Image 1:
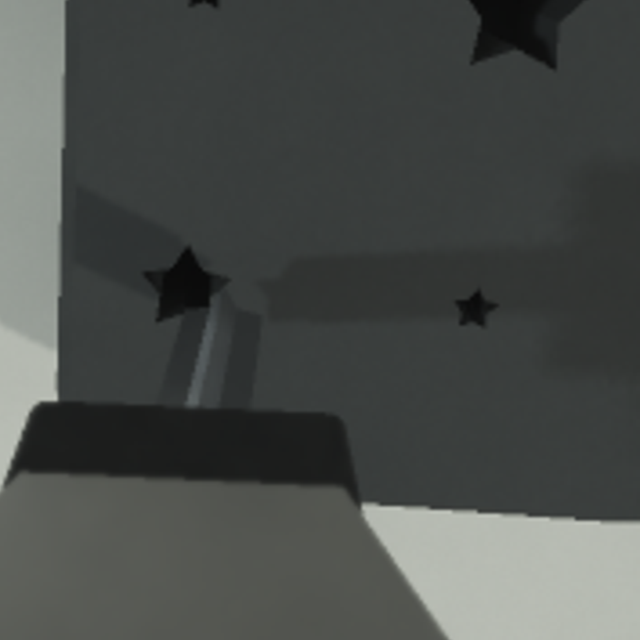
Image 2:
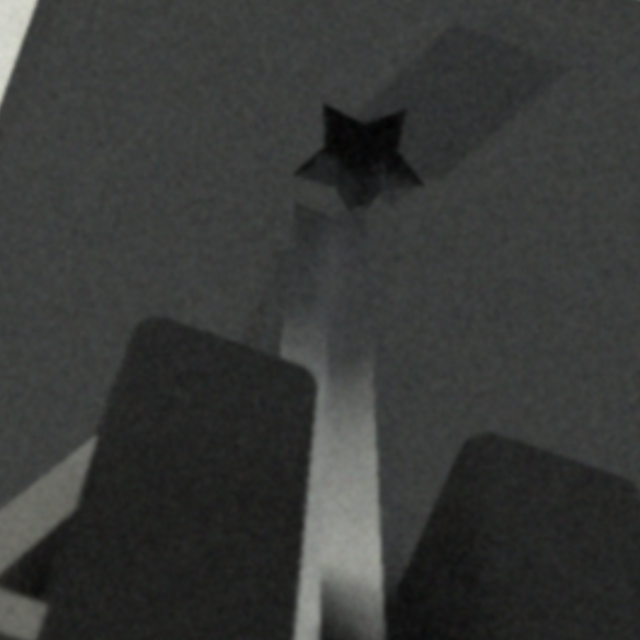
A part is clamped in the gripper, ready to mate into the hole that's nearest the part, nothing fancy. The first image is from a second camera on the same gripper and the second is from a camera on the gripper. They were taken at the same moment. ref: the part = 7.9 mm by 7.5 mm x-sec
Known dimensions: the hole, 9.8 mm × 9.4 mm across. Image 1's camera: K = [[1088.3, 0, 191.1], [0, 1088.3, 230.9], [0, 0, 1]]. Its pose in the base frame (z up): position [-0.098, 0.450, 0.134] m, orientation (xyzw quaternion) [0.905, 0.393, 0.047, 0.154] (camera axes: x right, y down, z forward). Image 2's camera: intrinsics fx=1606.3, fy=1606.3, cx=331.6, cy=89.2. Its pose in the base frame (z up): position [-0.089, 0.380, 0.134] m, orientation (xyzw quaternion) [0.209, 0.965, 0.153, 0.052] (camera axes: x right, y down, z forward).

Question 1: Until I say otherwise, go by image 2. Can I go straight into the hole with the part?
No. Tilt the part's tail end 4° to the far side, pivoting on its tip. Move the part 2 mm right and 4 mm to the near side. Then guide it straight in.
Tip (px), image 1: (223,323)
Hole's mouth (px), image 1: (185,289)
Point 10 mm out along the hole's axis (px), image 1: (181,326)
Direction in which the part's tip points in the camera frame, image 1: [0.11, -0.31, 0.94]
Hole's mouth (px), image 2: (360,160)
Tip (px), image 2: (328,246)
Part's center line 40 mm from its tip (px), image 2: (320,555)
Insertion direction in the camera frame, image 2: [0.04, -0.32, 0.95]
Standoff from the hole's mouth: 7 mm
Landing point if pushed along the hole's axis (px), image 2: (332,206)
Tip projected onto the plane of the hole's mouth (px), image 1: (223,296)
